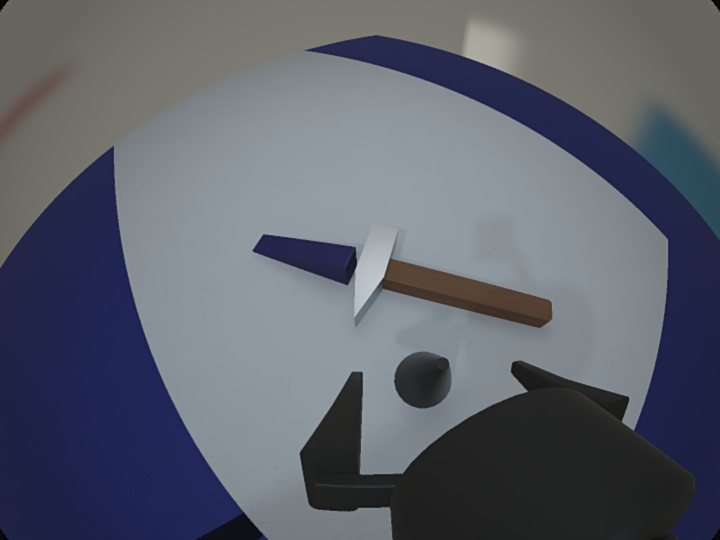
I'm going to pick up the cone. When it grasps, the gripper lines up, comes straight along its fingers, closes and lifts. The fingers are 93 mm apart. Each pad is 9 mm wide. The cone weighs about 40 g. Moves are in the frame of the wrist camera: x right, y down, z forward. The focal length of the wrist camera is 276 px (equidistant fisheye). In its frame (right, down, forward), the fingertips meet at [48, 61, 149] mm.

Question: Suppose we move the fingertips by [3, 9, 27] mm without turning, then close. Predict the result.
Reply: It's held firmly, and lifts cleanly.

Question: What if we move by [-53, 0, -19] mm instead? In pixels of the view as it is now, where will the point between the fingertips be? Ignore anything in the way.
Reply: [351, 392]

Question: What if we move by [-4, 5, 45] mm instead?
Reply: [419, 359]

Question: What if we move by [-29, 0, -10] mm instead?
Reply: [395, 384]
